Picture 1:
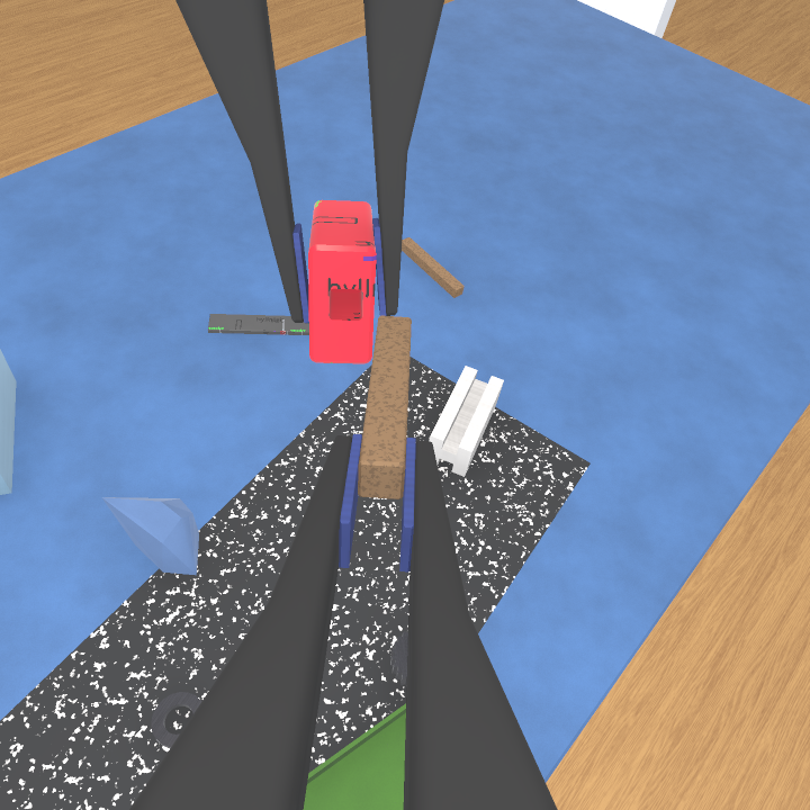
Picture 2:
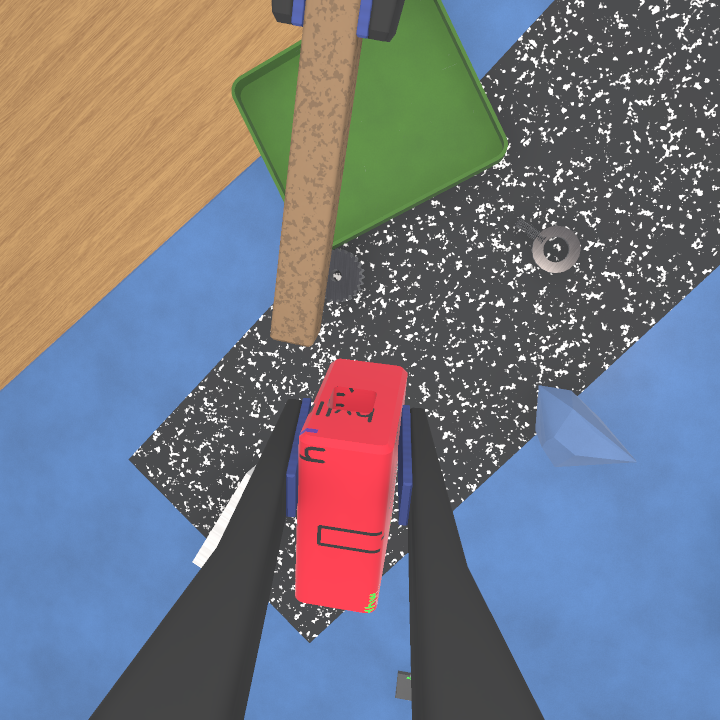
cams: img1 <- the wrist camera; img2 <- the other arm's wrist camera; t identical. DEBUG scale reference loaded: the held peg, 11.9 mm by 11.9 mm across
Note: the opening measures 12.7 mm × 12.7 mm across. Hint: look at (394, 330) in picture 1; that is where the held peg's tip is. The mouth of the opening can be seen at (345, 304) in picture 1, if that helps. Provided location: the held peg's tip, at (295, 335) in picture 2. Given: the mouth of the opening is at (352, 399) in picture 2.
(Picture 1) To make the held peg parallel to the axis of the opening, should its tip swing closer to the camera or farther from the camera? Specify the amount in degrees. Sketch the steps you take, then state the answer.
If it were straight, the held peg would be seen about 26° from end-on
It's seen about 26° from end-on
Its back end leans 26 - 26 = 0°
Answer: 0°
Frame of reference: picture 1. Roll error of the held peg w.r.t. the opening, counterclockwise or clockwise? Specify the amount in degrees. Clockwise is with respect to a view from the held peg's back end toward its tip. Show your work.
Across its tip, its midline runs from (379, 329) to (408, 331)
Matched to the opening, that would run from (379, 329) to (408, 331)
So it's rolled about 0°
Answer: 0°
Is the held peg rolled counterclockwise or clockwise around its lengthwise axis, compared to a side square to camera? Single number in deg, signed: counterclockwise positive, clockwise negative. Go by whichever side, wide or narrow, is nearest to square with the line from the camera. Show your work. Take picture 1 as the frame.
Across its tip, its midline runs from (379, 329) to (408, 331)
Square to the camera, that would run from (380, 329) to (408, 331)
So it's rolled about 1° counterclockwise
Answer: +1
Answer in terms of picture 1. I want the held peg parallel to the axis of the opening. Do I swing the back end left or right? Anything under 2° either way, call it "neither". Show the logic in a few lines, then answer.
Tip at (394, 330)
50 mm back along its center line: (387, 403)
If it were straight, that would be at (403, 404)
The difference has a component of 16.0 px left
At about 3.33 px/mm, that's 16.0 / 3.33 = 4.8 mm
Its back end leans asin(4.8 / 50) = 6° that way, so its tip points right
Answer: right
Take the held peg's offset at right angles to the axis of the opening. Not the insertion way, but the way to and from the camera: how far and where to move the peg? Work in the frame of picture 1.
3.8 mm closer to the camera
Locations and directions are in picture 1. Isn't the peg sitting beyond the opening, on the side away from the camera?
Yes
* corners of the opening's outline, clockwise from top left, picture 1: (328, 288), (363, 289), (362, 320), (328, 320)
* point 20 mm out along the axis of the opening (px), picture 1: (345, 328)
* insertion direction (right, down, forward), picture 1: [-0.07, -0.53, 0.85]
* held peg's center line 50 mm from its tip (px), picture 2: (318, 149)
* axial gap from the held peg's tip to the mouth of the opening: 16.6 mm
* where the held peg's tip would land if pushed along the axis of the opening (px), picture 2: (294, 387)
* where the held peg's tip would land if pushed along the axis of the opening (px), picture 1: (391, 311)
